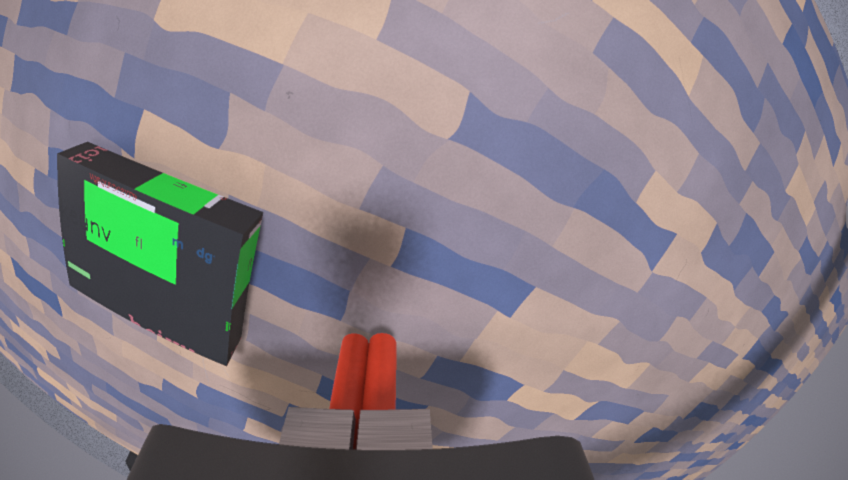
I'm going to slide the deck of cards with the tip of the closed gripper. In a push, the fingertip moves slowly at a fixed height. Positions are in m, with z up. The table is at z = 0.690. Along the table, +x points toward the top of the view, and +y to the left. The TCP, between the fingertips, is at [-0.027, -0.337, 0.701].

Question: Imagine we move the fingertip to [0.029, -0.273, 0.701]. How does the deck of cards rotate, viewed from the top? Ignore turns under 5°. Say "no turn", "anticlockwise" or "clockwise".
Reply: anticlockwise
